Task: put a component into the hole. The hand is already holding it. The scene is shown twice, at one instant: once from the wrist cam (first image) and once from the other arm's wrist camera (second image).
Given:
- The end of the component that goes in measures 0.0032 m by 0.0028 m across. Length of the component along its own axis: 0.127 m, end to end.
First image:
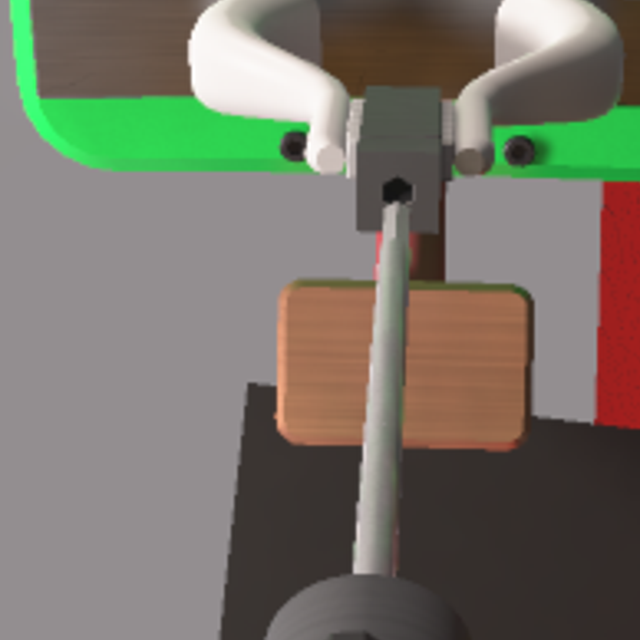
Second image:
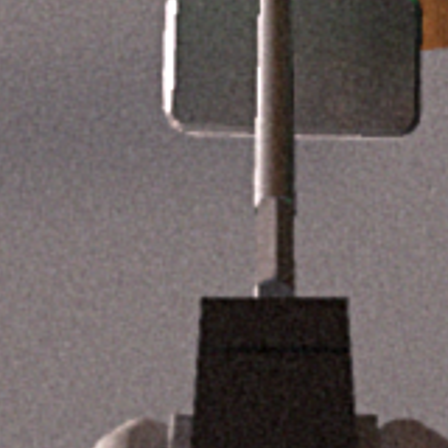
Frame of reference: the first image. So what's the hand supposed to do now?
It's lined up and straight, so slide it straight in.
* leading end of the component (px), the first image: [397, 214]
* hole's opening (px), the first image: [398, 192]
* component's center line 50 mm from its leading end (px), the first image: [382, 457]
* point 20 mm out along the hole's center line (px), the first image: [393, 266]
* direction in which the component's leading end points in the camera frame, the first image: [0.06, -0.56, 0.82]
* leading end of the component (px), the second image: [275, 295]
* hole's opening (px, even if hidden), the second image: [274, 354]
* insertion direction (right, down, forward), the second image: [0.00, 0.44, -0.90]
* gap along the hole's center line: 6 mm
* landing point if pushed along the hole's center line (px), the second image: [275, 354]
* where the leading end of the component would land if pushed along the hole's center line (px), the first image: [398, 192]
